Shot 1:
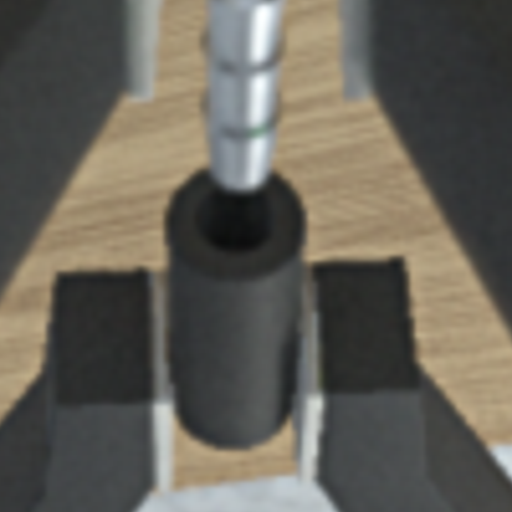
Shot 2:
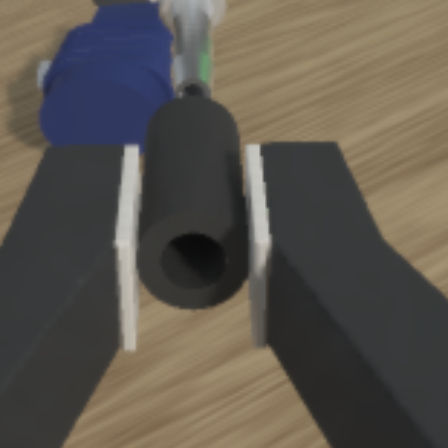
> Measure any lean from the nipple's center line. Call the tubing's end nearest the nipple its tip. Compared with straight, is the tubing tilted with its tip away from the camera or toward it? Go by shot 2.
It's tilted with its tip away from the camera.
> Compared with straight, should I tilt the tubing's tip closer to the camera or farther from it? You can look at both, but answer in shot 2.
Closer to the camera.
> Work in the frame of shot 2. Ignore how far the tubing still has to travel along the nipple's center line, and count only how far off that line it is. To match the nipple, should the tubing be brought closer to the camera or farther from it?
Closer
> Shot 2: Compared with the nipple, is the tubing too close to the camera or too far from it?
Too far
